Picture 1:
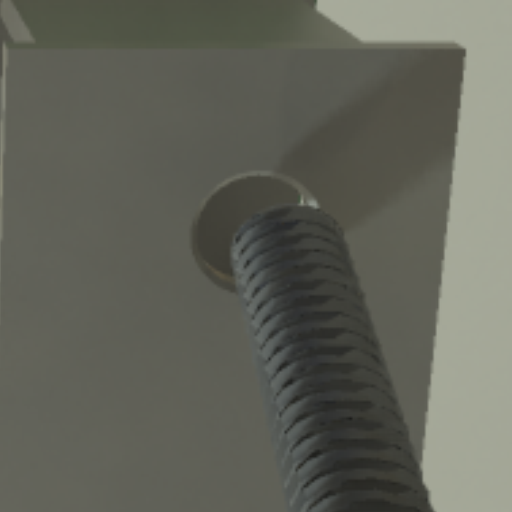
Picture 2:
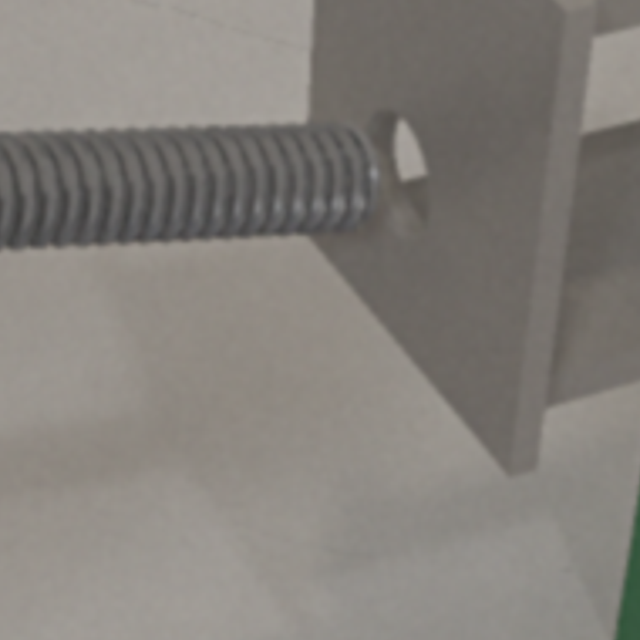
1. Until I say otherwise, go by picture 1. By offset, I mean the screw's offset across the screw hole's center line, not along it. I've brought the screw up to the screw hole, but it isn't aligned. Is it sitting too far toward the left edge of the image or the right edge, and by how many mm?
The right edge, 1.3 mm
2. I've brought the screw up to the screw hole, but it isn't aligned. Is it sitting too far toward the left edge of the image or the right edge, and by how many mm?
The right edge, 1.3 mm
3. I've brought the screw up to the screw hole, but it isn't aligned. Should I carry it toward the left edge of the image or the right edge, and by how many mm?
The left edge, 1.3 mm
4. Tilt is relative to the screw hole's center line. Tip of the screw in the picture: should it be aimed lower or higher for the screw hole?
lower
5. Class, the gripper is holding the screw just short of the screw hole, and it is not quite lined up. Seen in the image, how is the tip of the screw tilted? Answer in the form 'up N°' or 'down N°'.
up 16°
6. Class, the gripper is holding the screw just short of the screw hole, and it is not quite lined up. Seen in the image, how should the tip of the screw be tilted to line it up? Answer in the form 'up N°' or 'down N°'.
down 16°
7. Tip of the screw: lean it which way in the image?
Left
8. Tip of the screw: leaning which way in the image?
Right
